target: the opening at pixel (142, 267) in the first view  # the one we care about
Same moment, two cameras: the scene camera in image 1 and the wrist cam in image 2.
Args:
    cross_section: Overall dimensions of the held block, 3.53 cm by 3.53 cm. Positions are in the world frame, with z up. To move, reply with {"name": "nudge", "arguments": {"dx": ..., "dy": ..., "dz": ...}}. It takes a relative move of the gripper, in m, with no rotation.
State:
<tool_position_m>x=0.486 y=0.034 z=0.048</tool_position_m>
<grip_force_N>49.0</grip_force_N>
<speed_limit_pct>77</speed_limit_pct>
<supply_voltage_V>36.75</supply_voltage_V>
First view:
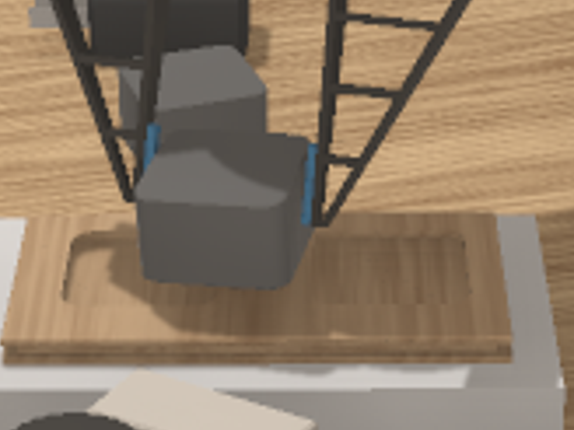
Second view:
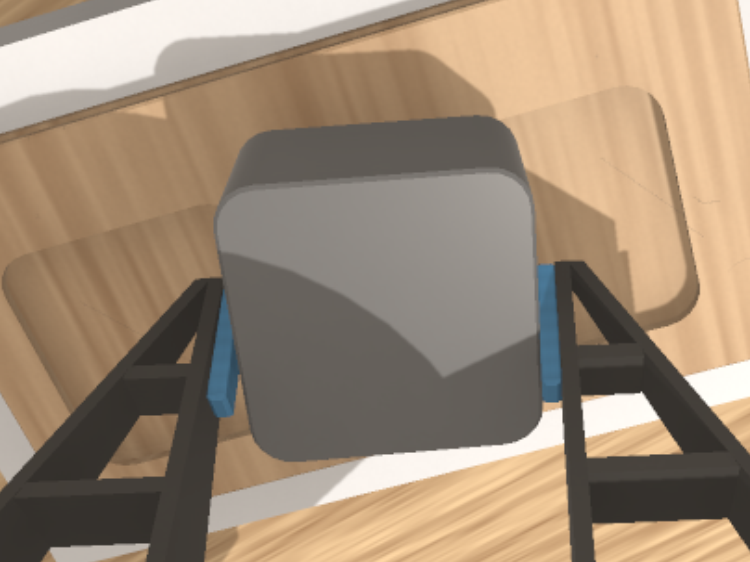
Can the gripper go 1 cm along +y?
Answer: {"name": "nudge", "arguments": {"dx": 0.000, "dy": 0.010, "dz": 0.000}}
